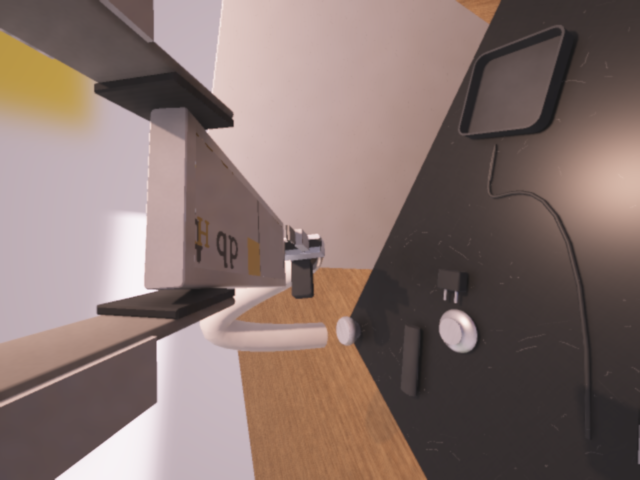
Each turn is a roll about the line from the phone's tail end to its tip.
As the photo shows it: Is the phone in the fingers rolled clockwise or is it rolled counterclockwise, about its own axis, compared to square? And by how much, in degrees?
Counterclockwise, 4°
